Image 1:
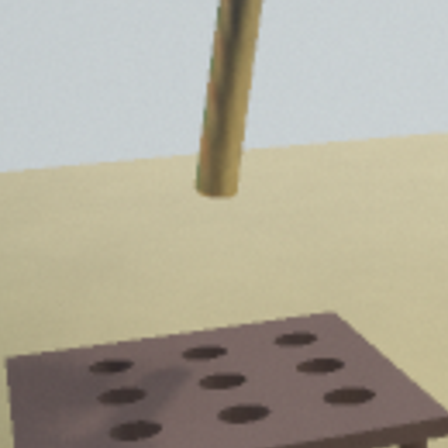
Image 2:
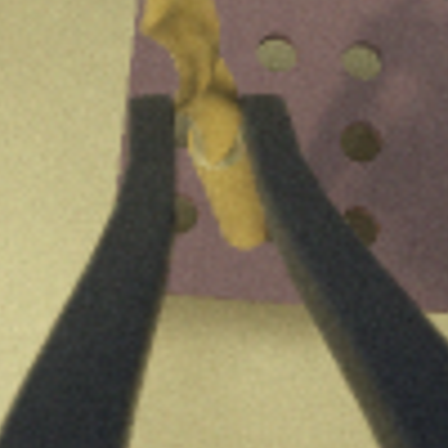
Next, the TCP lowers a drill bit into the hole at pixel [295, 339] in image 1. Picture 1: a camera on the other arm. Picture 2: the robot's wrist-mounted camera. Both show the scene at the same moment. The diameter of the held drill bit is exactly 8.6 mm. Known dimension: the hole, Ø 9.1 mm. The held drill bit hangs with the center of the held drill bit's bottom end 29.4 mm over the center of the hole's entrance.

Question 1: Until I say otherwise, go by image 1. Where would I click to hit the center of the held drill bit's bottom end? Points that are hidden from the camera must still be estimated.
(215, 195)
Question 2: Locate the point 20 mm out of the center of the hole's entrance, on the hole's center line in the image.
(287, 242)
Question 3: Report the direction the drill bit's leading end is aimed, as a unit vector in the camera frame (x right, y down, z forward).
[-0.16, 0.98, 0.14]
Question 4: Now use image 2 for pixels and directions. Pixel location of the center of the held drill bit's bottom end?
(246, 226)
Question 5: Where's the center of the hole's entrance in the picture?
(176, 213)
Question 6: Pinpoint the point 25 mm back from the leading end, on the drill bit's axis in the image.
(231, 179)
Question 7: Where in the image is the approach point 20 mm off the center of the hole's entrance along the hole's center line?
(180, 187)
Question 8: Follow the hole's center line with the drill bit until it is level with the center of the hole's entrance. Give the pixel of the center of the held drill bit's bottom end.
(231, 260)
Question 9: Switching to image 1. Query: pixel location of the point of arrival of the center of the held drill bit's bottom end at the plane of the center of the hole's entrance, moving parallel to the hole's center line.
(228, 336)
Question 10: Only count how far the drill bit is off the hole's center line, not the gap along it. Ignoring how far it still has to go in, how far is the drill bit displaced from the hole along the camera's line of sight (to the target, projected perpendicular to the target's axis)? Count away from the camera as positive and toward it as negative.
+6.3 mm
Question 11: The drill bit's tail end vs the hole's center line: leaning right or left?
right
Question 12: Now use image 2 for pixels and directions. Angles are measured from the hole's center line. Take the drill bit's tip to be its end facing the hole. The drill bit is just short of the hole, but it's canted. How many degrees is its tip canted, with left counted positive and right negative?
-11.0°
